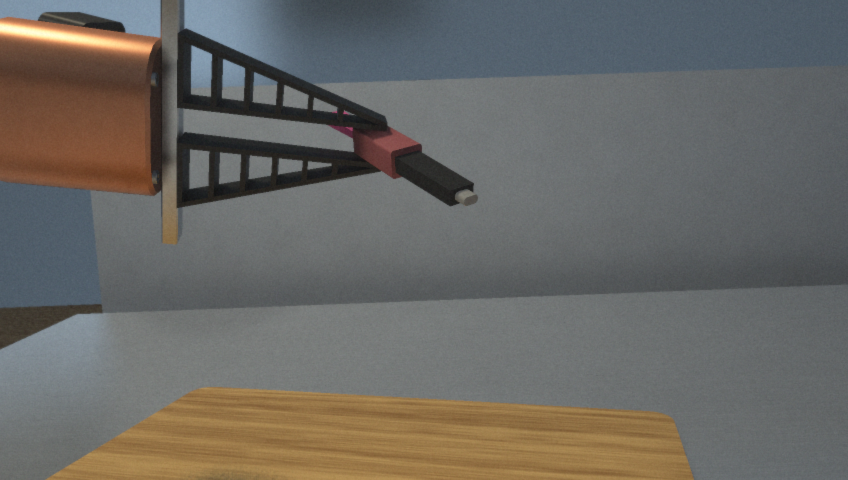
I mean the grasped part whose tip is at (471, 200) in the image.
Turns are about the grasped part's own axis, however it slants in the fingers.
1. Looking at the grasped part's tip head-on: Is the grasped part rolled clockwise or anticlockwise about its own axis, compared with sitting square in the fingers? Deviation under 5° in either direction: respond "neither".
anticlockwise
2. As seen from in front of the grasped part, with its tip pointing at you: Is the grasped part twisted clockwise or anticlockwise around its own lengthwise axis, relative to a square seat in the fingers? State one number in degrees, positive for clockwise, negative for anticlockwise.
-12.6
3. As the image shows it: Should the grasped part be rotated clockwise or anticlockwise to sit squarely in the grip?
clockwise
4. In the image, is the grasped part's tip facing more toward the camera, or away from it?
toward
